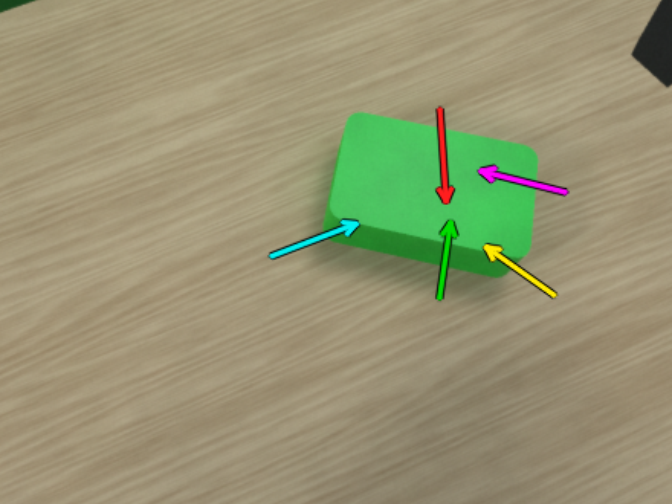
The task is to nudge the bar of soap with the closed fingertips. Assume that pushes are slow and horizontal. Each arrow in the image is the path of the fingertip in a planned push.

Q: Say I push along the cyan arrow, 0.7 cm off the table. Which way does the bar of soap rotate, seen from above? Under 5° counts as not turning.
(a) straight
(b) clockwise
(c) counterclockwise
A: a
